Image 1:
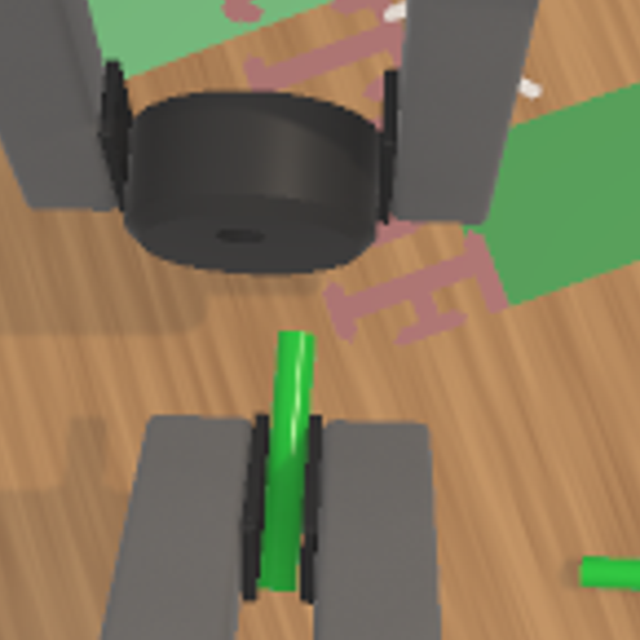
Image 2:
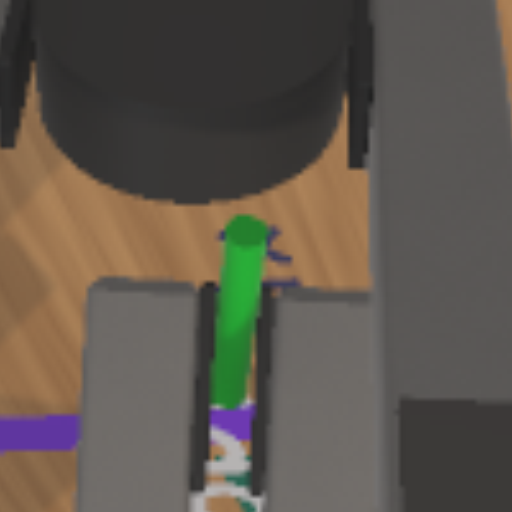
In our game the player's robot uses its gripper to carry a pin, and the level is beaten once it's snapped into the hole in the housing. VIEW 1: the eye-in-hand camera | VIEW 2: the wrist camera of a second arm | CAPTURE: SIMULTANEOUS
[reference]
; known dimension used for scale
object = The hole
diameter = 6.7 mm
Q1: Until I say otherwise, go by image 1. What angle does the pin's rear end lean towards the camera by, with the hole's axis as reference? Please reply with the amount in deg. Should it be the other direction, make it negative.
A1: -2

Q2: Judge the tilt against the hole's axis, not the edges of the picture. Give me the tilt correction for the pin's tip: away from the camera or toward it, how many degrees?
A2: Away from the camera, 2°

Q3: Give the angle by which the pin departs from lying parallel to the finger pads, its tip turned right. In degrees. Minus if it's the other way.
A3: 2

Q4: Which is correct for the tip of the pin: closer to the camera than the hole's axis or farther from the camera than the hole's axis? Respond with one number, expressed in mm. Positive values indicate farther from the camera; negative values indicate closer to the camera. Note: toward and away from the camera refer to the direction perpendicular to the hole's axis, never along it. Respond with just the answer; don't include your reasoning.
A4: -1.7

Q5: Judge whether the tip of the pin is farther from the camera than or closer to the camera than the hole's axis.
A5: Closer

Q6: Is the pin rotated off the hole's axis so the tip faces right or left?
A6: Right

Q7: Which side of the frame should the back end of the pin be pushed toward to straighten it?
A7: Right
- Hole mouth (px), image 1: (240, 236)
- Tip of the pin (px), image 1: (297, 334)
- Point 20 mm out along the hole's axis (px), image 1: (232, 386)
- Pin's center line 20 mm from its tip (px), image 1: (285, 490)
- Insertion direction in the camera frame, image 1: [0.04, -0.99, 0.16]
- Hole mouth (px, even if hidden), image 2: (178, 138)
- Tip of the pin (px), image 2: (246, 231)
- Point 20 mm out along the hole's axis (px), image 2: (176, 258)
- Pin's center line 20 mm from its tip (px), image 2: (234, 334)
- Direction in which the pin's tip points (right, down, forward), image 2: [0.08, -0.75, -0.66]
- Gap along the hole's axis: 13.1 mm
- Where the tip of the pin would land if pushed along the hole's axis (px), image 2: (251, 150)
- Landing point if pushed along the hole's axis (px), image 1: (301, 236)
